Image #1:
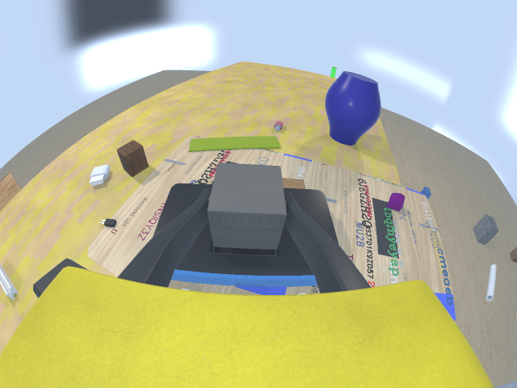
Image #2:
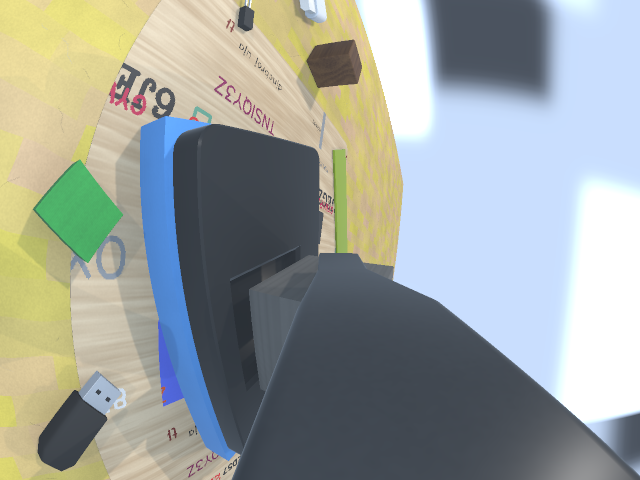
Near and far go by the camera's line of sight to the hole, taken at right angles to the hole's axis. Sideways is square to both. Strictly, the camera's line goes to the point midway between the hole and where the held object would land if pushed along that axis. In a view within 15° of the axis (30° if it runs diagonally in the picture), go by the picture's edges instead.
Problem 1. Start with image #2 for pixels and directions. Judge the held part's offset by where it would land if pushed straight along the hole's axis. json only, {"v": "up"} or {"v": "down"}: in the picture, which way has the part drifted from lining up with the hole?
{"v": "down"}
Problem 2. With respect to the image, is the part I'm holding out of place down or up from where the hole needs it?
down
